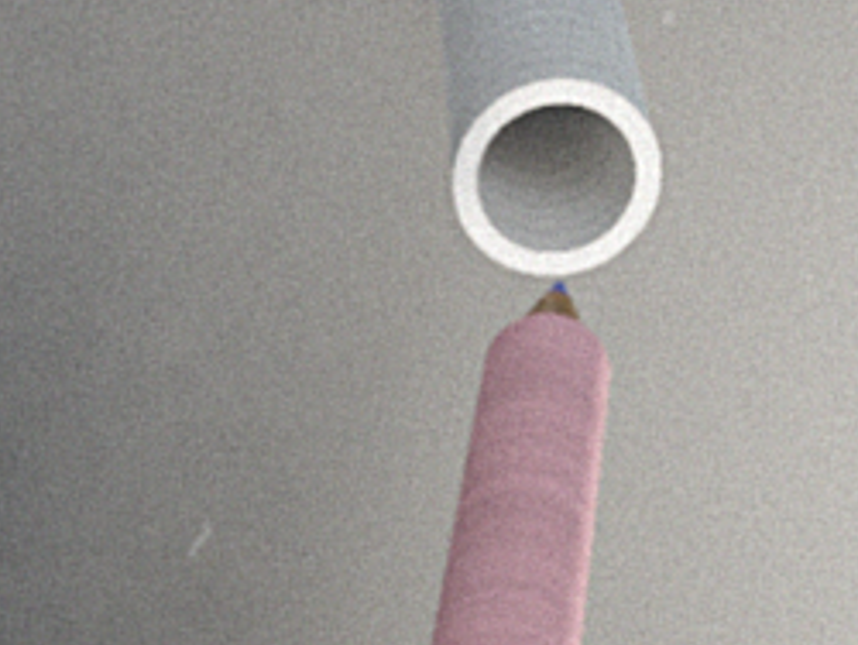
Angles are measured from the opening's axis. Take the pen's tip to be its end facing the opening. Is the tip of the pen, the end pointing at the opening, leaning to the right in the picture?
Yes
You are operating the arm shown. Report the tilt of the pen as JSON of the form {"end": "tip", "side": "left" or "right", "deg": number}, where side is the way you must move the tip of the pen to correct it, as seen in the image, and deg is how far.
{"end": "tip", "side": "left", "deg": 8}
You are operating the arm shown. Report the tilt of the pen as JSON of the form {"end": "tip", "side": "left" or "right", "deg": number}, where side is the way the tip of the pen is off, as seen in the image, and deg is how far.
{"end": "tip", "side": "right", "deg": 8}
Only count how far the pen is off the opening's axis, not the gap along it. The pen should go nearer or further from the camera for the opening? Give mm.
Nearer, 7.5 mm.
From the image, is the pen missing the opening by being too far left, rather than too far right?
Yes
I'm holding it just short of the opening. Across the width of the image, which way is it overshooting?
To the left.
